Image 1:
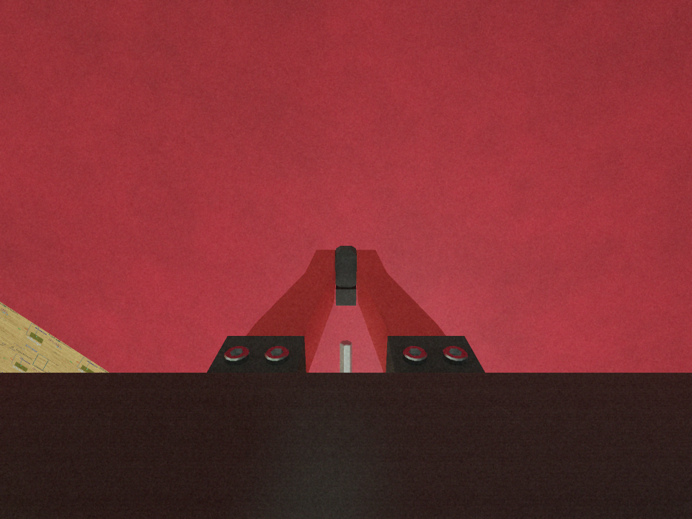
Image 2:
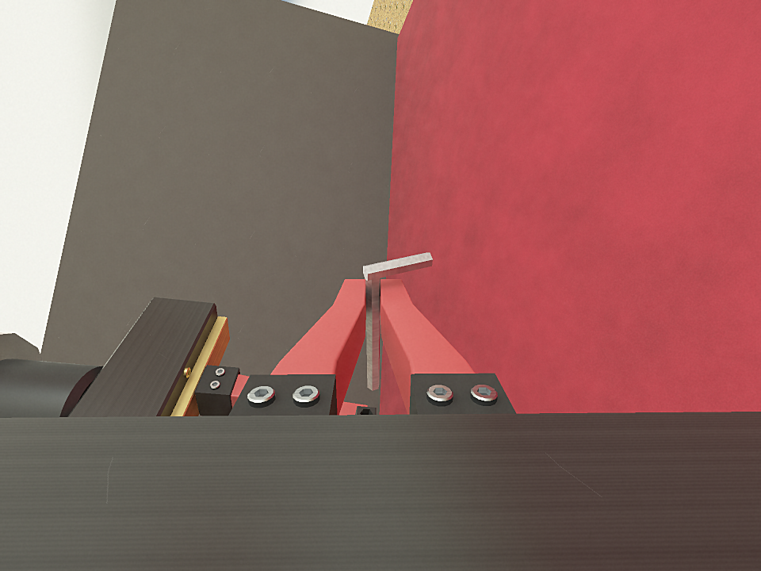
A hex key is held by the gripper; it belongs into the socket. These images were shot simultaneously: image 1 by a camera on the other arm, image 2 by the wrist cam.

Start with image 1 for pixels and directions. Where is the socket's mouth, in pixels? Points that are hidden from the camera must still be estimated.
(345,300)
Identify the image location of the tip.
(345,342)
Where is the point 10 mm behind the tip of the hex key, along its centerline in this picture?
(346,362)
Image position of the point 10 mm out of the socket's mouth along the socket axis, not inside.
(345,321)
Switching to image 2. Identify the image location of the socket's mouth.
(366,413)
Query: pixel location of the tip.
(373,386)
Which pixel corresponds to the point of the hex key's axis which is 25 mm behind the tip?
(373,346)
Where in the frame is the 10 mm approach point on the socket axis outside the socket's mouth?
(369,401)
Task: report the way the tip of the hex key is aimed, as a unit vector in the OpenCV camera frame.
[-0.01, 0.80, 0.61]
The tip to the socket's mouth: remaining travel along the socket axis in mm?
21 mm
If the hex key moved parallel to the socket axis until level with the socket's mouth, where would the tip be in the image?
(366,413)
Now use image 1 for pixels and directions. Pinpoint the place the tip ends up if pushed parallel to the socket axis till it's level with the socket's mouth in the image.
(345,300)
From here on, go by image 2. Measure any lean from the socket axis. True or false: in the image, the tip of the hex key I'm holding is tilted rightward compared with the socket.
True
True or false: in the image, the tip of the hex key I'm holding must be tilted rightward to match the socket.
False
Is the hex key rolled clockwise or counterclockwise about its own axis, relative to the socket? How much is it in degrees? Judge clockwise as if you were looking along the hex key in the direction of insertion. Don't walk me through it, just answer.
20.7° counterclockwise
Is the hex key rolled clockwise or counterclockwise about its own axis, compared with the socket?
Counterclockwise
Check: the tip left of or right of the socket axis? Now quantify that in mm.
0 mm
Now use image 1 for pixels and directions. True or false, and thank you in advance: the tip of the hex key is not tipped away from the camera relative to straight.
False
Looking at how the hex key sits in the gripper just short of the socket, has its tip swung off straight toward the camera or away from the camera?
Its tip has swung 9.1° away from the camera.
